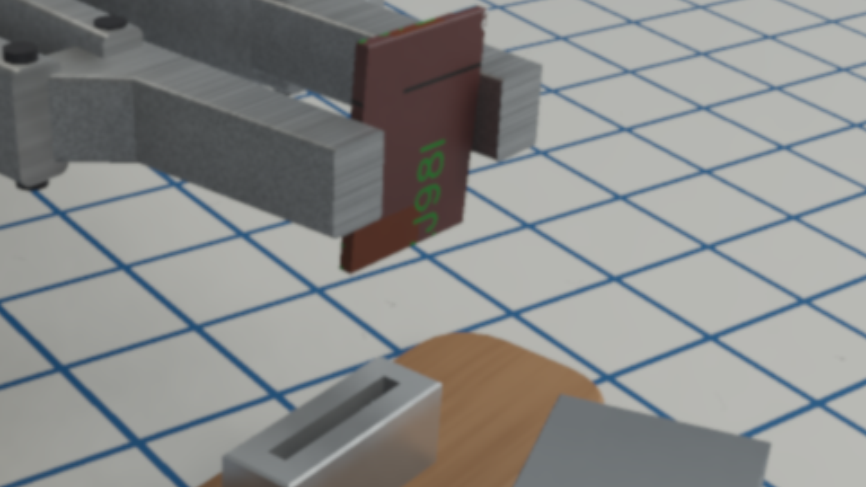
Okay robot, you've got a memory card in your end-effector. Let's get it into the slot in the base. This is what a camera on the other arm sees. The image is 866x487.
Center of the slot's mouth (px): [336, 416]
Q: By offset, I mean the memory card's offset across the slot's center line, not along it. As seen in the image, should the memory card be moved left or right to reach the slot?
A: Left
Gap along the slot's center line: 18.5 mm
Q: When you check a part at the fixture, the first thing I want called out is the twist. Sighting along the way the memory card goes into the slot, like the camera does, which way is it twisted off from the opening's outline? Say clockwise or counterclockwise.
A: clockwise
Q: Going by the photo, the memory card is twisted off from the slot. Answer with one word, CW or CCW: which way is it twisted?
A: CW
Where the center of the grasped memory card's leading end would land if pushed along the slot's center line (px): [396, 359]
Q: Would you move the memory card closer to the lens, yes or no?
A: Yes
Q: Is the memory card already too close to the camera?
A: No
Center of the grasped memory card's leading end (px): [403, 246]
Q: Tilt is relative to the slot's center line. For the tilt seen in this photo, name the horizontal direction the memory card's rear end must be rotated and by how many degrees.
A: Left, 2°
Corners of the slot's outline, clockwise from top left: [267, 451], [384, 375], [401, 383], [285, 460]
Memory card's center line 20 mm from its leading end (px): [416, 111]
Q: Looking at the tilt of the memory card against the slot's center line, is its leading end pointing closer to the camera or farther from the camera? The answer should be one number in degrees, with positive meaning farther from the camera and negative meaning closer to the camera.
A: 0
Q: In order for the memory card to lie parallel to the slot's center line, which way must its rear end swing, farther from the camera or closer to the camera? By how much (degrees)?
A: 0°
